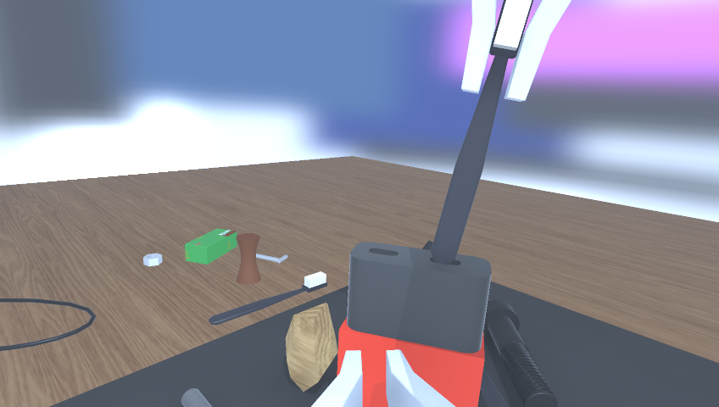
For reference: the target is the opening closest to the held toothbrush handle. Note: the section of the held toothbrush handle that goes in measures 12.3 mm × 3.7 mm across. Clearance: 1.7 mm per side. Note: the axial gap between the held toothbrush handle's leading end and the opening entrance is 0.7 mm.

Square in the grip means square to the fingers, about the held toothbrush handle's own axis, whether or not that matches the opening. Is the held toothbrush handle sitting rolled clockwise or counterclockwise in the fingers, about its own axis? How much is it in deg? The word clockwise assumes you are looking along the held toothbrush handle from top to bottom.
0°

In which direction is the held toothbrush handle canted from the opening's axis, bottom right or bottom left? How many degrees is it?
9° left

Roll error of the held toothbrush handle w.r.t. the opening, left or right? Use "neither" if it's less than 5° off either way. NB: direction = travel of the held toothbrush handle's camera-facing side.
neither

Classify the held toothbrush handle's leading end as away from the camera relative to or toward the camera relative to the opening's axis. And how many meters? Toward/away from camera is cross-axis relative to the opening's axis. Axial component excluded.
0.0042 m toward

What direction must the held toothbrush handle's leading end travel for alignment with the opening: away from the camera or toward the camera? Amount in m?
0.0042 m away

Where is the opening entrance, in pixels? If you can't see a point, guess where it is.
[445, 261]

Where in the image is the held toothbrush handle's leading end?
[440, 262]

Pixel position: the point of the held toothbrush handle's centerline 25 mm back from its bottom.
[454, 214]

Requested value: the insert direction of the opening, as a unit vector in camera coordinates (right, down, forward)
[-0.05, 0.97, 0.25]

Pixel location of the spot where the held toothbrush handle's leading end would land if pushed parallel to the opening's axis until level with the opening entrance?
[440, 263]
